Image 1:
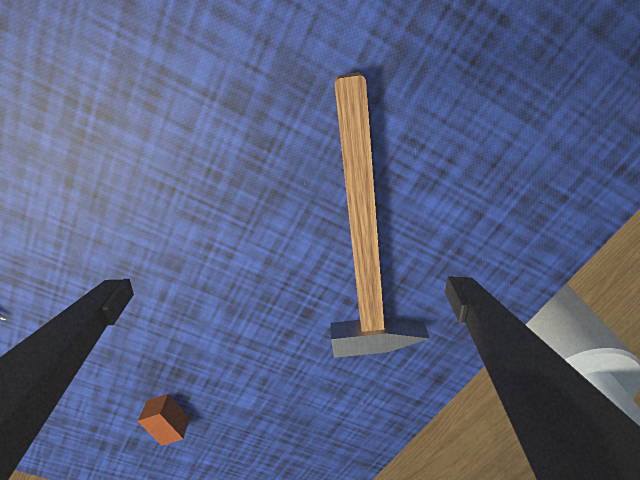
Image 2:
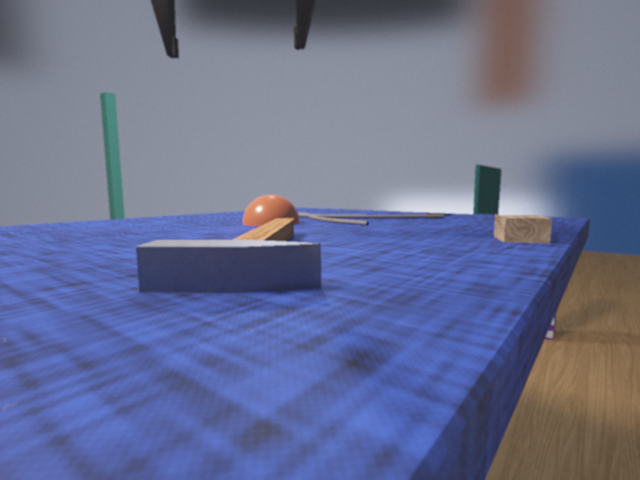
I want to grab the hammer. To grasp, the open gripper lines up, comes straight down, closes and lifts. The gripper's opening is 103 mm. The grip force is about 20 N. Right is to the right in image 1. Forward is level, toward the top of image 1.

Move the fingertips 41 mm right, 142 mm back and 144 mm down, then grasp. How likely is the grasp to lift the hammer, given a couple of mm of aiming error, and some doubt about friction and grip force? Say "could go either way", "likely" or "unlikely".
likely

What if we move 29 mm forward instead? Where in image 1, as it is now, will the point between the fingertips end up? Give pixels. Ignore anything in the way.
(285, 202)

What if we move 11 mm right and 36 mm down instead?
(322, 234)

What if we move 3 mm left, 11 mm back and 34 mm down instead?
(287, 260)
